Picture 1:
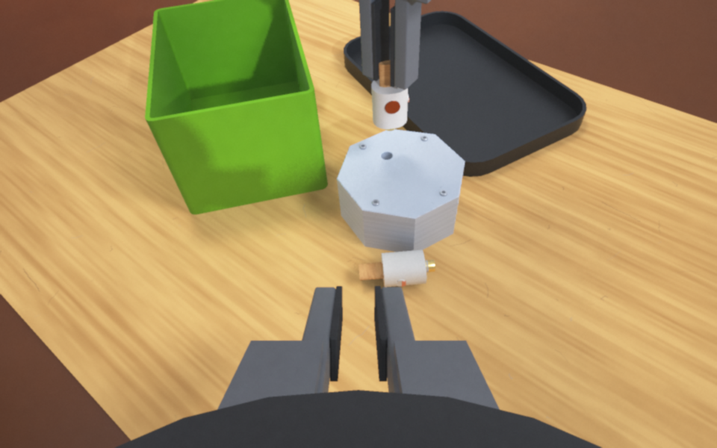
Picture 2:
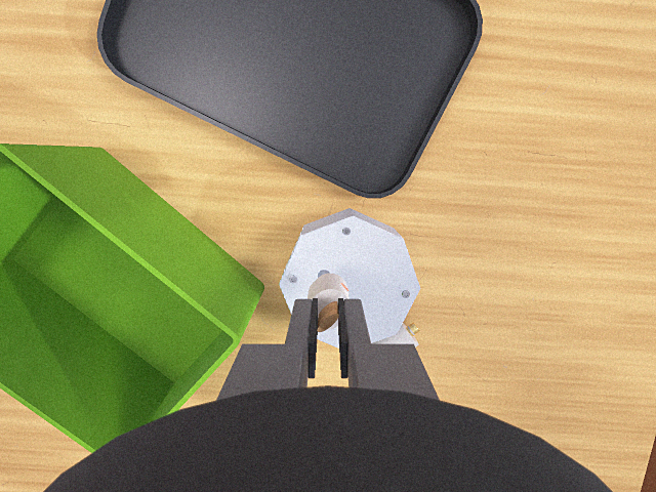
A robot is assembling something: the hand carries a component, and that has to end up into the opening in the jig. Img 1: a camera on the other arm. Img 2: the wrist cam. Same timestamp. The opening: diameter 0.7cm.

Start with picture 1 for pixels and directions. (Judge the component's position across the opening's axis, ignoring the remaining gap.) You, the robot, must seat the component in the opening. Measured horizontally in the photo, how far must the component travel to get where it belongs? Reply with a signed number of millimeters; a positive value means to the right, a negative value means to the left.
-2.0 mm
